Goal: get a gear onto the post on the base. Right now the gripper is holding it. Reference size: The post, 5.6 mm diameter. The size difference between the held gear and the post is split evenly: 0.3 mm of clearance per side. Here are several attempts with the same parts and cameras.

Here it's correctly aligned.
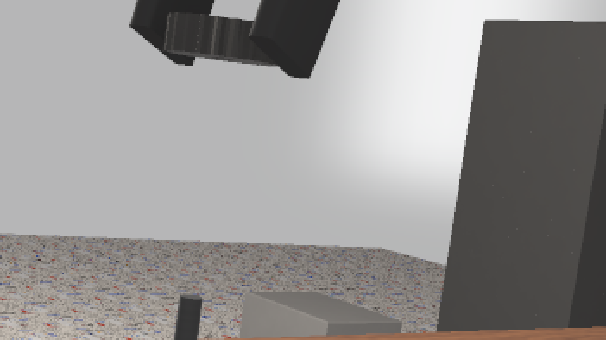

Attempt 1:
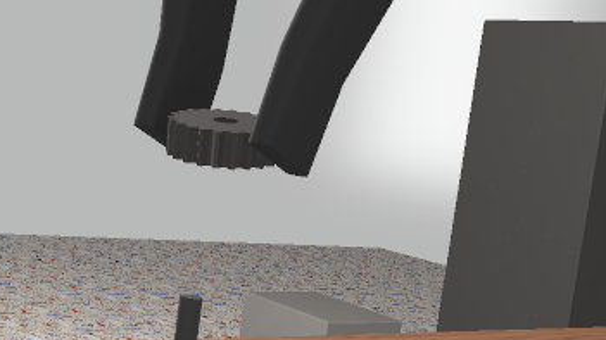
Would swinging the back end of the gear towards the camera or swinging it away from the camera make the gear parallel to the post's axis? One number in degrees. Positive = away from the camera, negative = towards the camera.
11

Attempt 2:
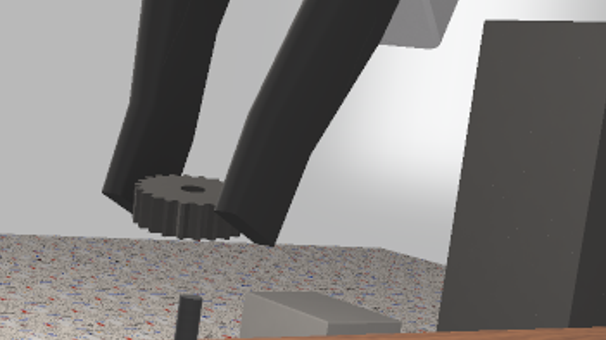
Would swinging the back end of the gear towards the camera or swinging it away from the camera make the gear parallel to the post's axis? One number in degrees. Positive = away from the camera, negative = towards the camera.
10

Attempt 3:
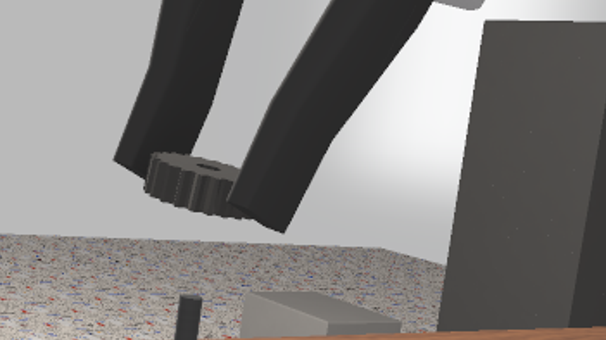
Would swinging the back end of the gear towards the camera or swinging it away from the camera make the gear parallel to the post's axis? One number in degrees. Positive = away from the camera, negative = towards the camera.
5

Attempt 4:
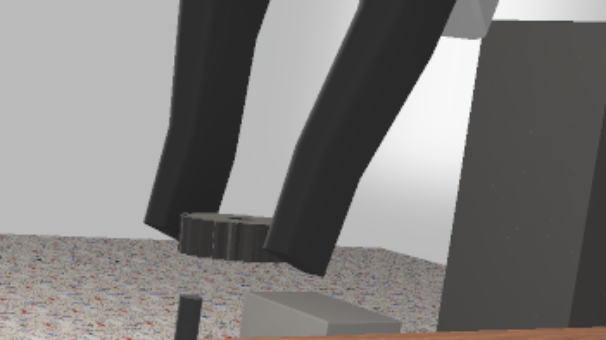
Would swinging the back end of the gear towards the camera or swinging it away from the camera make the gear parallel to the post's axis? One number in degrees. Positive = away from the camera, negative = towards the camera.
-2
